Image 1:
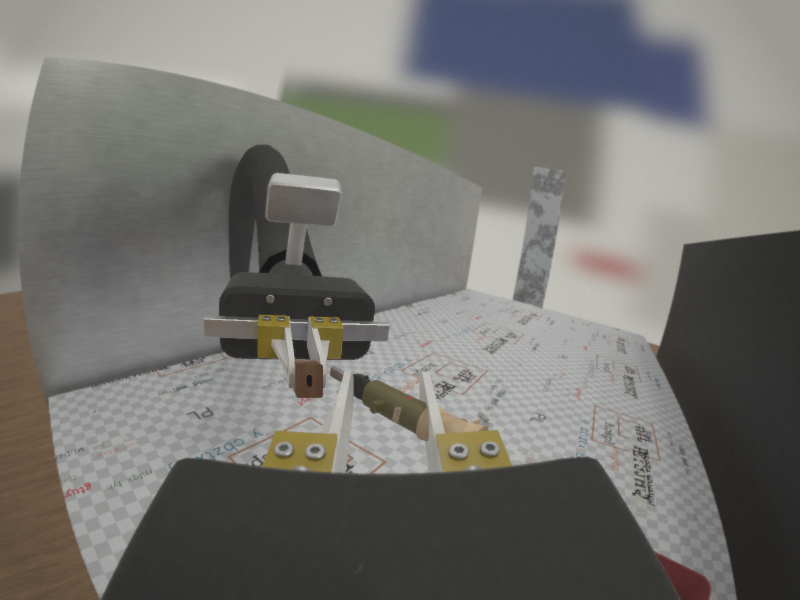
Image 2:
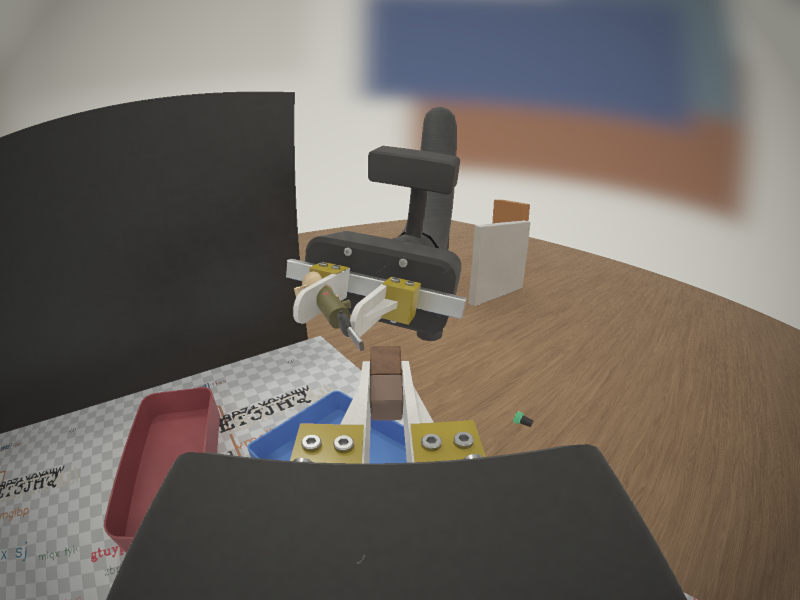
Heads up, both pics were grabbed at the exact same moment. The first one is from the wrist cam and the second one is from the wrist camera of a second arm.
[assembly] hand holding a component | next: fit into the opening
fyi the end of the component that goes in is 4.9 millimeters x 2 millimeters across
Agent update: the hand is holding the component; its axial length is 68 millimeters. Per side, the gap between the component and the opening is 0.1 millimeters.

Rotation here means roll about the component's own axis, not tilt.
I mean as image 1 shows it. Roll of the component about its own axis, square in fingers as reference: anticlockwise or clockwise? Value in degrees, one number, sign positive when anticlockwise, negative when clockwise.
-13.0
